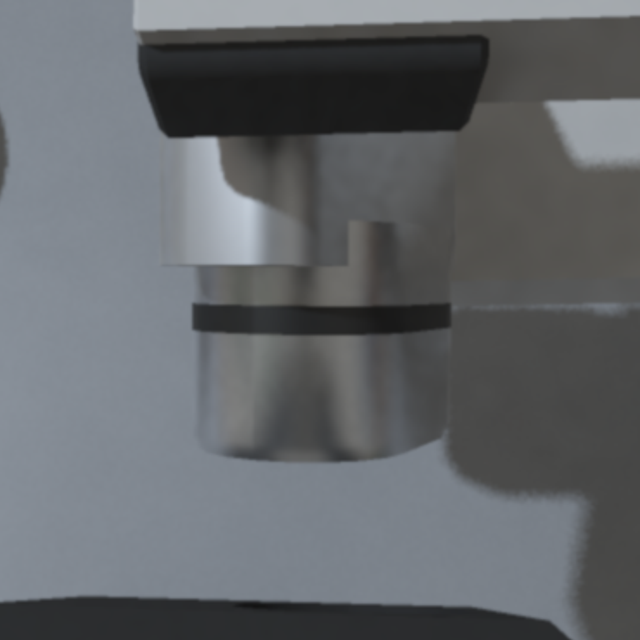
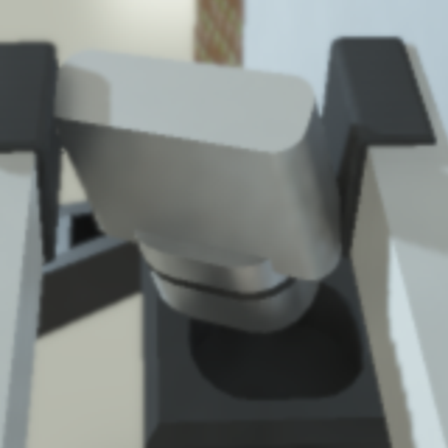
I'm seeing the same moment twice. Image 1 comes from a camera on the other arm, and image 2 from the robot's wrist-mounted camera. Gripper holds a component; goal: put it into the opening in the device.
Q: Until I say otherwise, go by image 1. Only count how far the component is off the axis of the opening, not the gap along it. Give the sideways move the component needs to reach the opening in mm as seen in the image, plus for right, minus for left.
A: +2.1 mm
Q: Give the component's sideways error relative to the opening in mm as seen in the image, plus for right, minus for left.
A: -2.1 mm
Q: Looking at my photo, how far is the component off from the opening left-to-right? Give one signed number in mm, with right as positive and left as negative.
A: -2.1 mm
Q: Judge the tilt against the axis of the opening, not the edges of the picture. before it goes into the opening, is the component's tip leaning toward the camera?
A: no
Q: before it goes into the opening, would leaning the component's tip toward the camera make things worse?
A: no
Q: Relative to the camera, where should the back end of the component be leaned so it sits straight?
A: Away from the camera
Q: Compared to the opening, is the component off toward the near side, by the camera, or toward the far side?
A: Toward the near side, 6.5 mm.
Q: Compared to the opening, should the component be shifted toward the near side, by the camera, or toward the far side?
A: Toward the far side, 6.5 mm.
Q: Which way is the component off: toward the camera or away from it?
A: Toward the camera, 6.5 mm.
